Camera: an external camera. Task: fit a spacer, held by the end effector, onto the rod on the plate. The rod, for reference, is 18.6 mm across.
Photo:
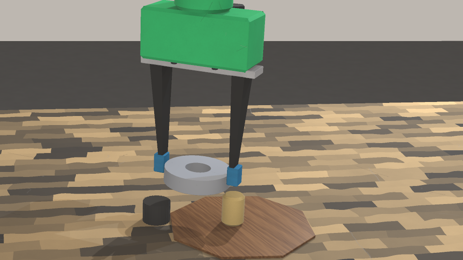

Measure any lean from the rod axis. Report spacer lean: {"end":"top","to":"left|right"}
{"end":"top","to":"right"}
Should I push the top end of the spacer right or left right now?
Left
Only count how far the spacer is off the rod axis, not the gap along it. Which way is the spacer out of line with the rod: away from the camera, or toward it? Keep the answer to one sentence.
It is out of line away from the camera.
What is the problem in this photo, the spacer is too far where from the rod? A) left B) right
A
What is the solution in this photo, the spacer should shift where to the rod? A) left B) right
B
